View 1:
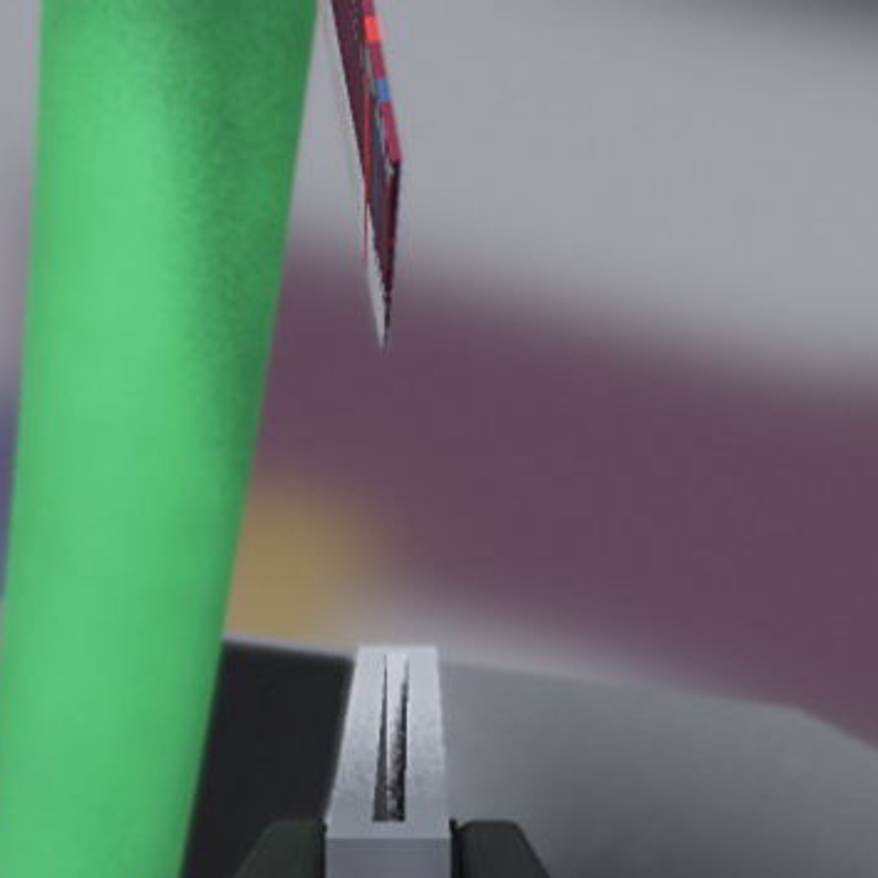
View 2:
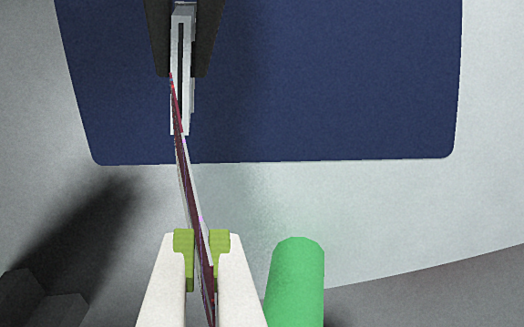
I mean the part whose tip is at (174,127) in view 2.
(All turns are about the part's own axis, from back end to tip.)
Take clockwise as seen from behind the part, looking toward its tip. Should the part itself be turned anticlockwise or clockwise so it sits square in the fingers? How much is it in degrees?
2 degrees clockwise

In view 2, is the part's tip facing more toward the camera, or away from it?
Away

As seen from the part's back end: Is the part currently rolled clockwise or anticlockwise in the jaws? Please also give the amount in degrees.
2 degrees anticlockwise
